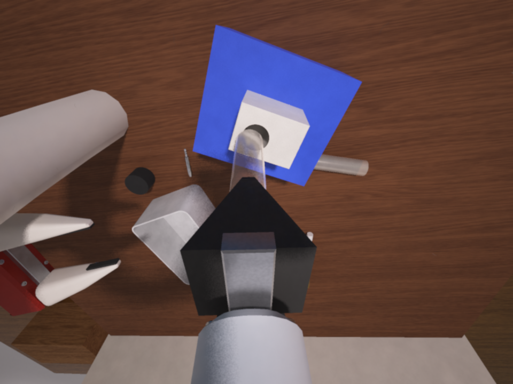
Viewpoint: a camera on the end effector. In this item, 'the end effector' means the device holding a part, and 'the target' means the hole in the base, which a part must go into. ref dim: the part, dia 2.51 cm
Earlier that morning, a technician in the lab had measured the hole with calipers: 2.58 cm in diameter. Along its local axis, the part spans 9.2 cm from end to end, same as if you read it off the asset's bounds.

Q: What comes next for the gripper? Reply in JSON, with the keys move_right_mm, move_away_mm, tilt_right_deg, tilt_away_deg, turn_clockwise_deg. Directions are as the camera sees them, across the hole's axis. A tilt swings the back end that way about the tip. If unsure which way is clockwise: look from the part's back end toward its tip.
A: {"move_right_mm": 5.0, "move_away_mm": -3.4, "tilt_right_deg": -5, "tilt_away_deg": -5, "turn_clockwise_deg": 0}
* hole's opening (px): (255, 137)
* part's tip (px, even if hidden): (249, 141)
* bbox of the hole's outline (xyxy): [241, 124, 269, 150]
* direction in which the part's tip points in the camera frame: [0.00, -0.64, 0.77]
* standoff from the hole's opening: 2.6 mm
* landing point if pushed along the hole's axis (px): (249, 140)
